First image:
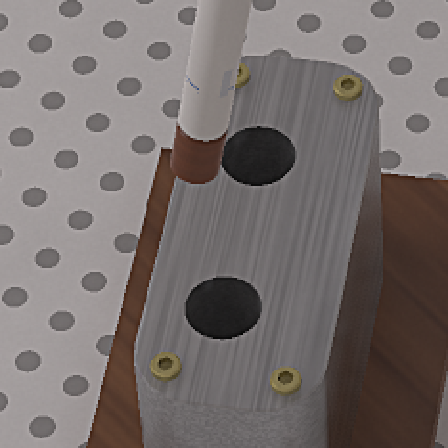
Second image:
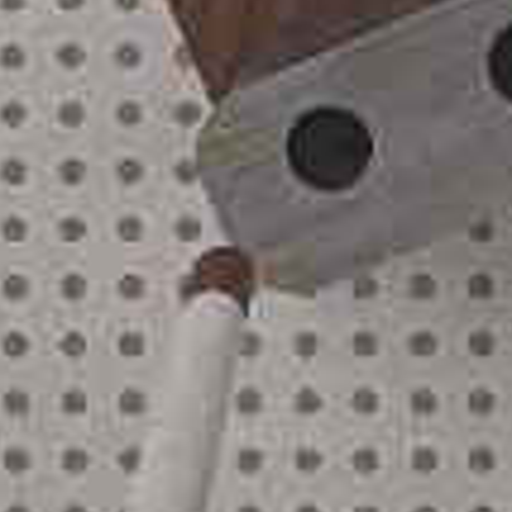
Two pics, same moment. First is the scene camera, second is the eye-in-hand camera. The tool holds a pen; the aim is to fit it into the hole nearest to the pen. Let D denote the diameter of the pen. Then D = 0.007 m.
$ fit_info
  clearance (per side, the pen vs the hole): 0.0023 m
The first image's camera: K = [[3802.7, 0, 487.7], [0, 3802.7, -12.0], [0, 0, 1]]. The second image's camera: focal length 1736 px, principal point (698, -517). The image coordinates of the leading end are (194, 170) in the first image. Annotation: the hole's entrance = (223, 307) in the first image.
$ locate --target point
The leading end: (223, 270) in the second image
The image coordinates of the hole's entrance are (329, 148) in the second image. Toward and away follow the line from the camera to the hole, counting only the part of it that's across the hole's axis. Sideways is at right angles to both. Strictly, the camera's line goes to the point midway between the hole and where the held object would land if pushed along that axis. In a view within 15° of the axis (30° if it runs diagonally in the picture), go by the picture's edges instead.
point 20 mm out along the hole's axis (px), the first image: (216, 225)
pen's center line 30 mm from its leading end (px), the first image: (221, 22)
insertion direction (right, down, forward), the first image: [-0.01, 0.66, 0.75]
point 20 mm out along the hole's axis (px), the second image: (291, 212)
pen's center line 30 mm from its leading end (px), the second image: (182, 447)
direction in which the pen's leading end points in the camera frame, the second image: [-0.14, -0.11, 0.98]
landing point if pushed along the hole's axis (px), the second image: (303, 144)
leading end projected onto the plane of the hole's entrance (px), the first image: (207, 322)
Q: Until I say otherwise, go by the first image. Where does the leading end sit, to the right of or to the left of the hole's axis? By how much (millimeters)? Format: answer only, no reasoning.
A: left, 2.5 mm
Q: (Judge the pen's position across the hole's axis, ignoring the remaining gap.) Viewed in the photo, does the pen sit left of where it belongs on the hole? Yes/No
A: Yes
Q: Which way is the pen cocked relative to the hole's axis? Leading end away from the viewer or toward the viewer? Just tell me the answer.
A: toward
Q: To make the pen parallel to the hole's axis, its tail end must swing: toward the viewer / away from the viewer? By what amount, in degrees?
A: toward, 3°
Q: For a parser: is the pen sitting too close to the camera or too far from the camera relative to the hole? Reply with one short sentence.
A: It is too close to the camera.
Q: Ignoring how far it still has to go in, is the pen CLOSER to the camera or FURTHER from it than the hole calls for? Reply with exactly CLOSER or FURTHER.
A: CLOSER
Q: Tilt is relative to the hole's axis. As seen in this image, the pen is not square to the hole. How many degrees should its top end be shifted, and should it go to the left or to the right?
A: 10 degrees, to the left
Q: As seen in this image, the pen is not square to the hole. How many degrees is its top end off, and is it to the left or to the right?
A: 10 degrees, to the right
